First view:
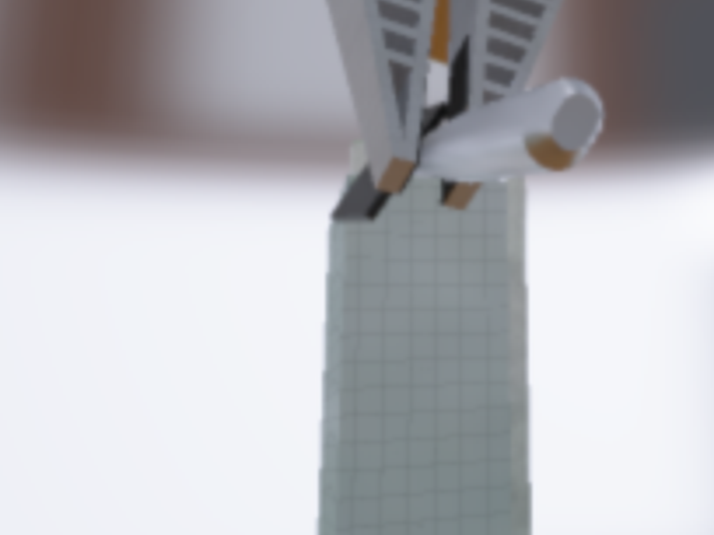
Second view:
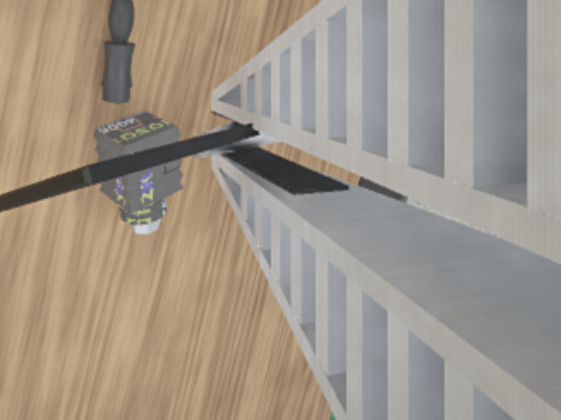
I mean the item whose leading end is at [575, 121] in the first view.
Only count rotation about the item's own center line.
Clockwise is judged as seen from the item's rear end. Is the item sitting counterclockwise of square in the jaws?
yes
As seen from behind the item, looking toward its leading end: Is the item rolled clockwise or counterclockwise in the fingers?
counterclockwise
